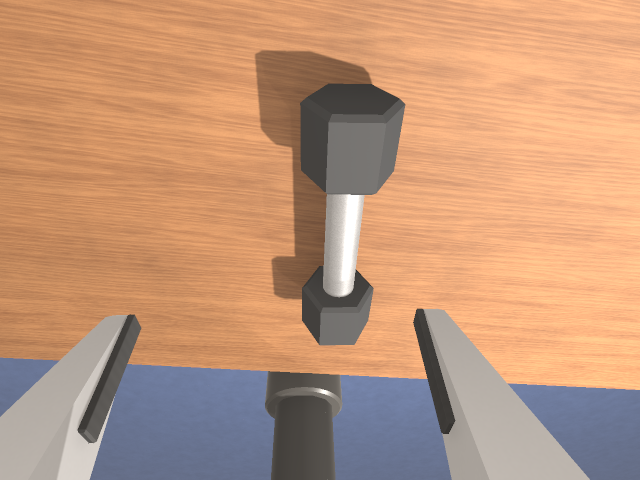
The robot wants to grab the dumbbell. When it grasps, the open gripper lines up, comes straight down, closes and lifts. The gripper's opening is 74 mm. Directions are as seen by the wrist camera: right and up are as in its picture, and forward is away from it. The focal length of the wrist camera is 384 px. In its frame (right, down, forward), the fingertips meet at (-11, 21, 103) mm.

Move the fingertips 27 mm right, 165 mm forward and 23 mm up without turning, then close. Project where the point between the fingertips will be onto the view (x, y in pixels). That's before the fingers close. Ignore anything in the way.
(342, 237)

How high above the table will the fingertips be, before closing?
24 mm

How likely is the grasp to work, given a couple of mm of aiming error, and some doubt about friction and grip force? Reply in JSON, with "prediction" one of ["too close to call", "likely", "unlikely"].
{"prediction": "too close to call"}
